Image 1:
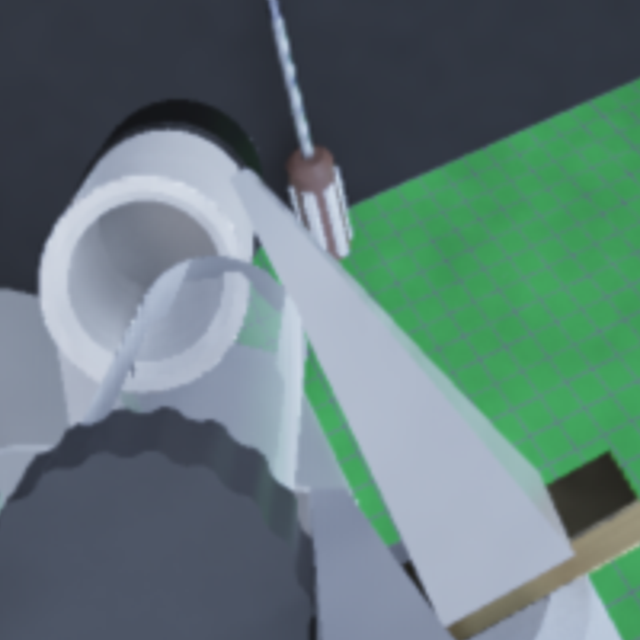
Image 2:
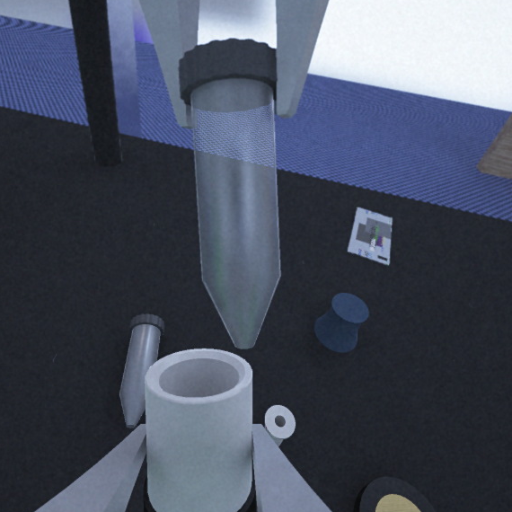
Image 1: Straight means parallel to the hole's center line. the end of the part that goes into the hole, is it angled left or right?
right
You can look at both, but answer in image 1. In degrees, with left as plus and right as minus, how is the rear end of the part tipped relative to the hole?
+3°
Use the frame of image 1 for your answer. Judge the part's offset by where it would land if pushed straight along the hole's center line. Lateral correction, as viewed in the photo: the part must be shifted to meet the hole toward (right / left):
Left
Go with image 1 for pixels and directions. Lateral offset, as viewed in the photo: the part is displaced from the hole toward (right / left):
Right
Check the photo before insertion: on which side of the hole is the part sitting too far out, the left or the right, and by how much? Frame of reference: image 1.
The right, 14 mm
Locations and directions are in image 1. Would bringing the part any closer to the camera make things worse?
Yes
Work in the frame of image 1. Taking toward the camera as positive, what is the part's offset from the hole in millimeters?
6 mm
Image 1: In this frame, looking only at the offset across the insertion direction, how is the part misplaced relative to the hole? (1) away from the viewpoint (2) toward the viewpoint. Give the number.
2
